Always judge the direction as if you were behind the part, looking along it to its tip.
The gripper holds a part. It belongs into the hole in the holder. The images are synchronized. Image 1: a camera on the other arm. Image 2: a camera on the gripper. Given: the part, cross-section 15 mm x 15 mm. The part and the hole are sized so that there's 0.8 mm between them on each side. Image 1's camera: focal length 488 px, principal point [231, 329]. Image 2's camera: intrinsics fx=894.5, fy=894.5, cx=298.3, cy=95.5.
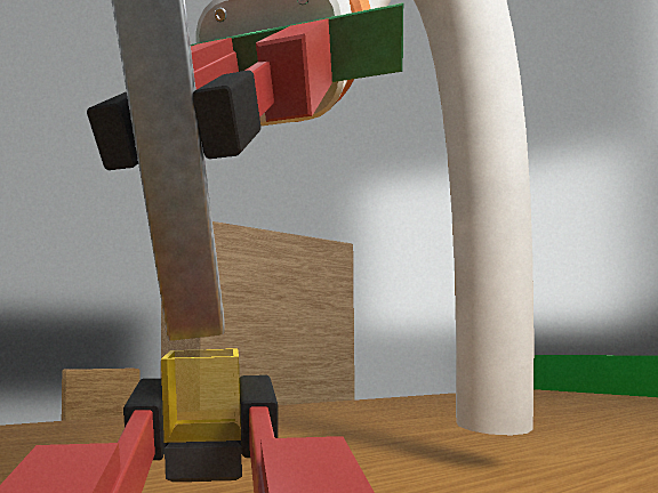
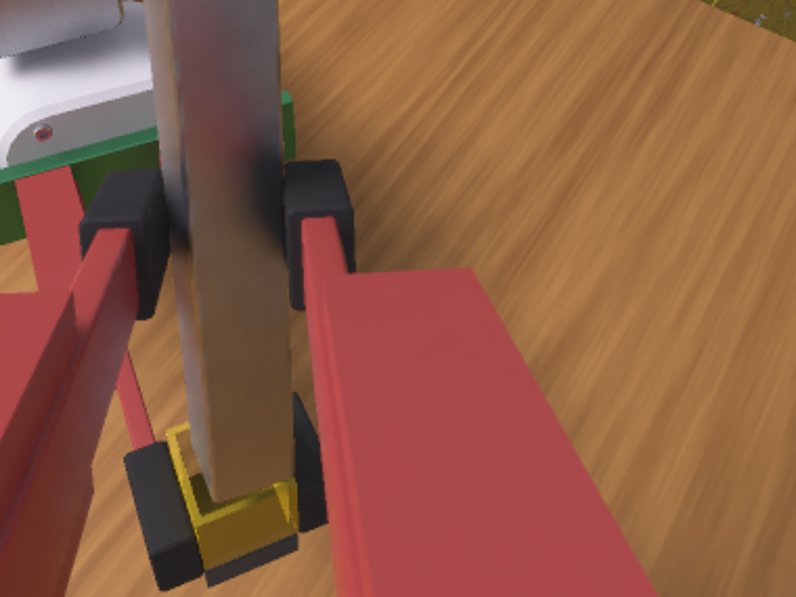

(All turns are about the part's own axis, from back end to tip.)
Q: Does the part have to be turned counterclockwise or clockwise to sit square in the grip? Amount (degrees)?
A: clockwise, 19°
